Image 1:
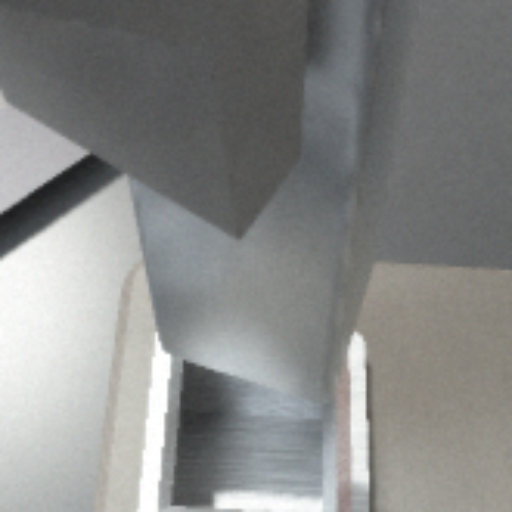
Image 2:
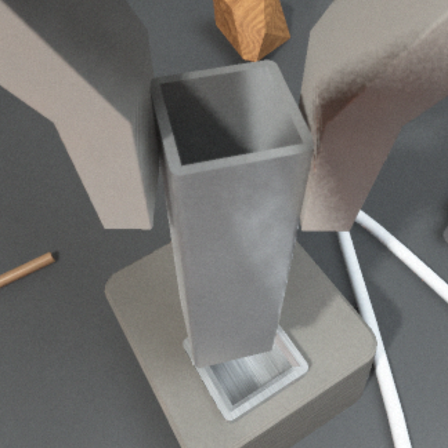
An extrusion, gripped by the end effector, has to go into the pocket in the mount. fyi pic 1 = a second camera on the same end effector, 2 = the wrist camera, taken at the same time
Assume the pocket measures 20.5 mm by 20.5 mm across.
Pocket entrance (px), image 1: (258, 424)
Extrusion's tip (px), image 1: (270, 296)
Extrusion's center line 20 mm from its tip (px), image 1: (271, 211)
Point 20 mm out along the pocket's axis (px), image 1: (268, 350)
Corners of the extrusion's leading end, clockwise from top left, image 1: (217, 196), (380, 245), (331, 407), (155, 350)
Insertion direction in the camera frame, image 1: [-0.06, 0.67, 0.74]
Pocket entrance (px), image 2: (243, 354)
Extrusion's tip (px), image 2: (225, 321)
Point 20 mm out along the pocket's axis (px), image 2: (237, 327)
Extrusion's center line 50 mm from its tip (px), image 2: (227, 202)
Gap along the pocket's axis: 27.2 mm
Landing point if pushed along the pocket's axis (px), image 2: (236, 360)
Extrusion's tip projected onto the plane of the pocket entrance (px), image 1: (256, 403)

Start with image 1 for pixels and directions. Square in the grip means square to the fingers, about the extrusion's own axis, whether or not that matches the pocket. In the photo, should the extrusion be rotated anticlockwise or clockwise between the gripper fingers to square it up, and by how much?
It should be rotated 14.7° clockwise between the fingers.

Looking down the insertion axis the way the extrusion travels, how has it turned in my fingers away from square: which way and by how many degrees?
Counterclockwise, 14.7 degrees

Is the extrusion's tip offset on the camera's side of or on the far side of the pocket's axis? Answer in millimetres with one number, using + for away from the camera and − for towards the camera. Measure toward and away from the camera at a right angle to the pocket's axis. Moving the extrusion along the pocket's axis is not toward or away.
2.8

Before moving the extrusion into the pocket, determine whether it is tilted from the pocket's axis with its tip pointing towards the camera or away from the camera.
Away

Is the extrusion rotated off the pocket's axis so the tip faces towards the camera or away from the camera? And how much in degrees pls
Away, 6.0°

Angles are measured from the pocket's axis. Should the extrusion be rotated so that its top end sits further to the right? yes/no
yes

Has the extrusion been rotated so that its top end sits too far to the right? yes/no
no

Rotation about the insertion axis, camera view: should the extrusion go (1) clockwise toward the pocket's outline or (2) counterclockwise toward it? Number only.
2

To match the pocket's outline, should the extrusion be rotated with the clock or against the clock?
against

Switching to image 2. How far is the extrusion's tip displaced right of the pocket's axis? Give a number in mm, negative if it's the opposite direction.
-2.6

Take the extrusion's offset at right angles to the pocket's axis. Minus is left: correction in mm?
2.6 mm

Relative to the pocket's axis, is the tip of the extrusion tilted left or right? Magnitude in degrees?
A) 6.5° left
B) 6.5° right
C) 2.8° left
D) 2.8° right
A
